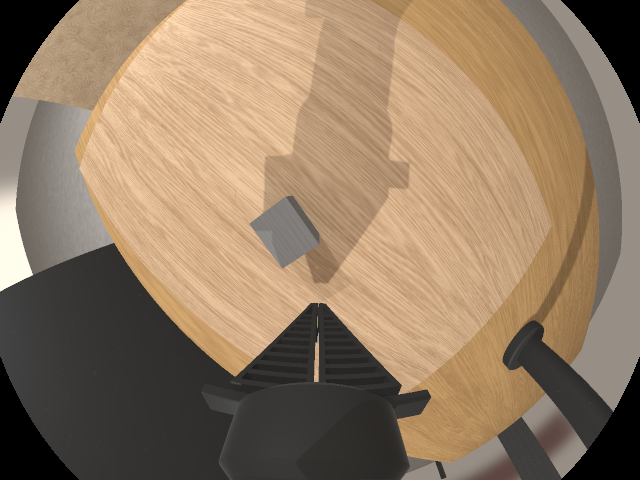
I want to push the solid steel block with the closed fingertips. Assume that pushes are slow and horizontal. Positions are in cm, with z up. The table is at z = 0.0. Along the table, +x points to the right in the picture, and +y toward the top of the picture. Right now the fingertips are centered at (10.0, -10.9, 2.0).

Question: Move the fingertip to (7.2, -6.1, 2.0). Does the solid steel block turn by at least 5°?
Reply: Yes.

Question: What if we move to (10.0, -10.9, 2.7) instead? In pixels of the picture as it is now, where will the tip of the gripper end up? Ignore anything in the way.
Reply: (317, 312)

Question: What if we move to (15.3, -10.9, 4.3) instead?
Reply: (392, 321)

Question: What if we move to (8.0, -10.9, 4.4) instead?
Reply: (288, 325)
